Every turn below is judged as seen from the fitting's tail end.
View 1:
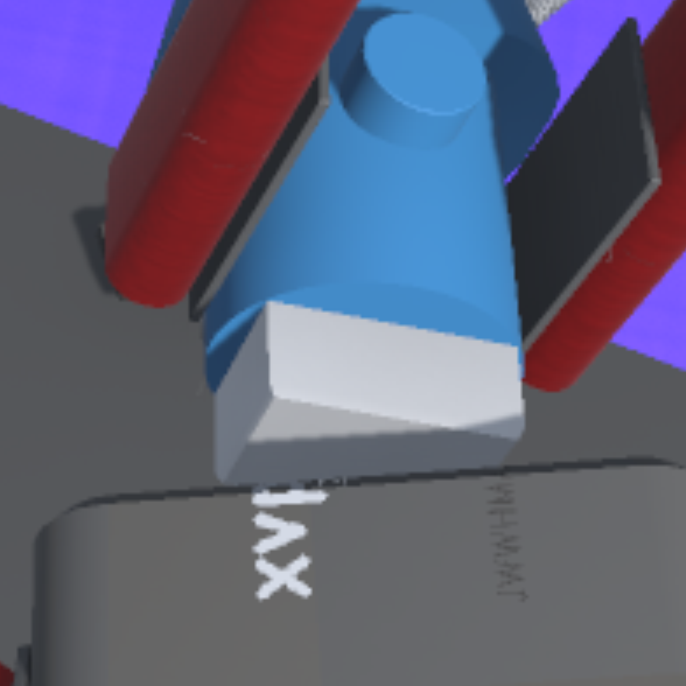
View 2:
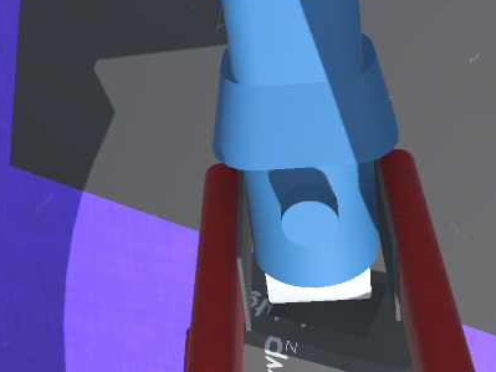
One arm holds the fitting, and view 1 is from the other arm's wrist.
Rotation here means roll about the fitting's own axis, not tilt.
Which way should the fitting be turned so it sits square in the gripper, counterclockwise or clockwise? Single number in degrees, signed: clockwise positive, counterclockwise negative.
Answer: -2
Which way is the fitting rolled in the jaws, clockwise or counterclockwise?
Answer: clockwise
